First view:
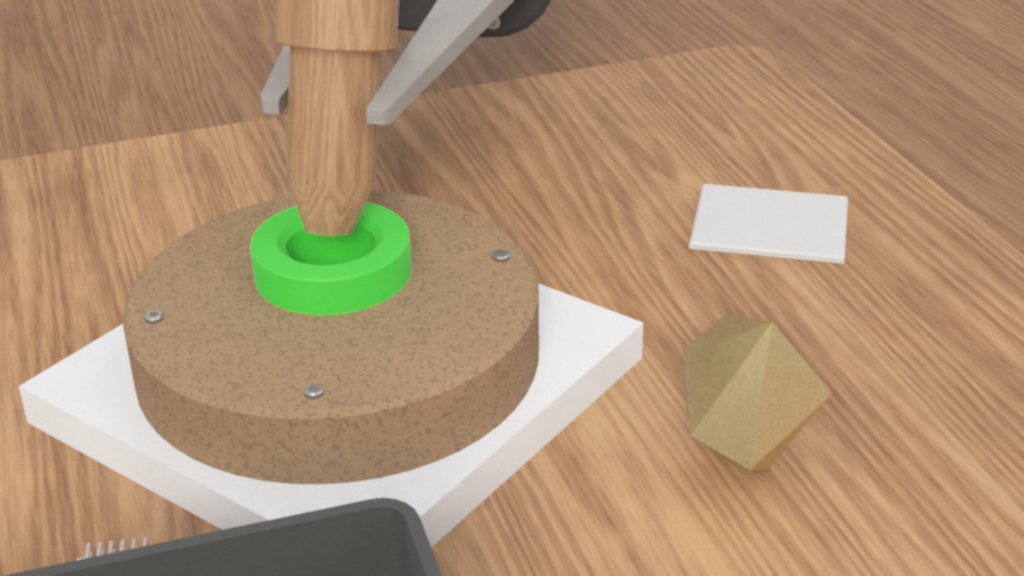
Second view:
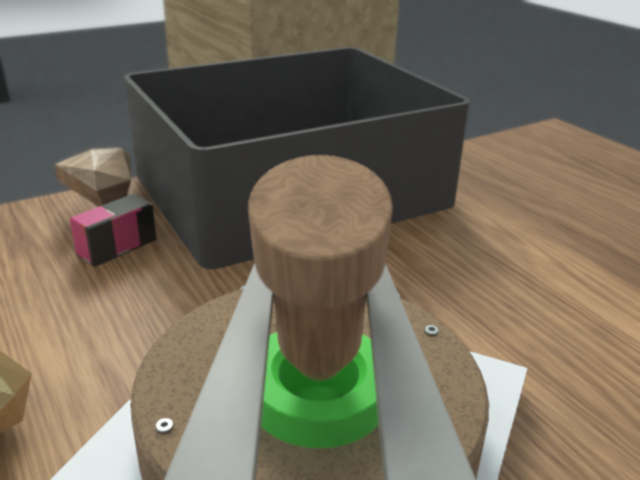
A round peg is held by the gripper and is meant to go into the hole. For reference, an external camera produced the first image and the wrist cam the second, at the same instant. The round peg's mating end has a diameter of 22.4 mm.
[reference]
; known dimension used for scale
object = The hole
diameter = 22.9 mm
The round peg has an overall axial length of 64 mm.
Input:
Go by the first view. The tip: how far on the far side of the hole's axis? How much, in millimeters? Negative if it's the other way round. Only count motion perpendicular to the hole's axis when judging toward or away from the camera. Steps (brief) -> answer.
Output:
The first view: tip at [328, 230], hole at [330, 237]
The second view: tip at [319, 361], hole at [318, 366]
Let g be the gap along the axis, d the offset away from the first view's camera, and s the offset to the right in the first view
s ≈ -0.1 mm
In the first view it looks 1.9 mm out along the axis: 0.86 g + 0.51 d = 1.9
In the second view it looks 1.6 mm out along the axis: 0.75 g - 0.62 d - 0.24 s = 1.6
Solving: g = 2.2 mm, d = 0.1 mm
Answer: +0.1
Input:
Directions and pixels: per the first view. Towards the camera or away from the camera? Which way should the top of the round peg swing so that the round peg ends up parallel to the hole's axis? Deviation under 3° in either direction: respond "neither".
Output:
towards
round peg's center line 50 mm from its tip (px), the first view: [336, 31]
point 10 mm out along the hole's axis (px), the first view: [326, 203]
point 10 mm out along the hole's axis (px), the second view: [319, 338]
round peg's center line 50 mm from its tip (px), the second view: [320, 245]
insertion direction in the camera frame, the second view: [-0.02, 0.86, 0.51]
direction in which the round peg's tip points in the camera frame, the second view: [0.00, 0.65, 0.76]
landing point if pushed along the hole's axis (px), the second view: [319, 366]
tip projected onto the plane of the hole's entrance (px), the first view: [329, 237]
